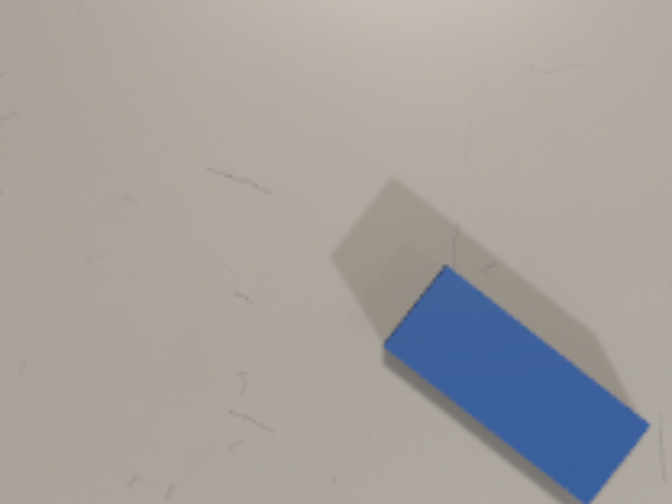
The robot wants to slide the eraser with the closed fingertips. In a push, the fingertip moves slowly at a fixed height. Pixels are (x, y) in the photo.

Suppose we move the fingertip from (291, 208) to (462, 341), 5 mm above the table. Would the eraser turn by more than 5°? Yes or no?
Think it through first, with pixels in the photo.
In the photo, it goes mostly right.
The center of mass is at (514, 383).
The push's line passes through the center of mass.
Pushing right, through the center of mass, slides it with almost no turn.
Answer: No
